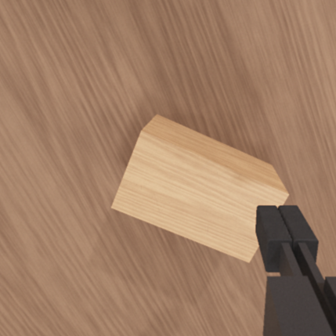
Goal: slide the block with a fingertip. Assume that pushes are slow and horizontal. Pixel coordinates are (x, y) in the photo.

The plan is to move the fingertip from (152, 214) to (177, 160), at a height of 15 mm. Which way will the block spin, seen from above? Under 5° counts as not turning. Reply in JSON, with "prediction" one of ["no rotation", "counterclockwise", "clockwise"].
{"prediction": "clockwise"}

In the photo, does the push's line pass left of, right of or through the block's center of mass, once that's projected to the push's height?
Left of it
